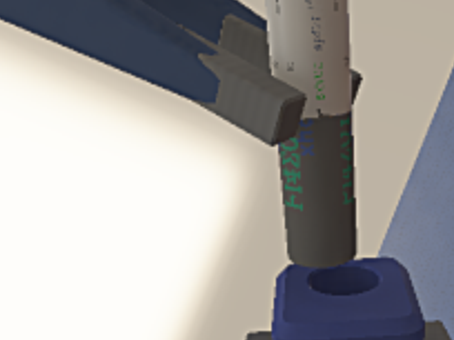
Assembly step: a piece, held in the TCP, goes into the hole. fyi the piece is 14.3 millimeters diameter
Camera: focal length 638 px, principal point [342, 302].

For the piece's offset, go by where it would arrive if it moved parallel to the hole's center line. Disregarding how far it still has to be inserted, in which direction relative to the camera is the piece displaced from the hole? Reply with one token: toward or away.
toward

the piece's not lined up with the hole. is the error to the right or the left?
to the left
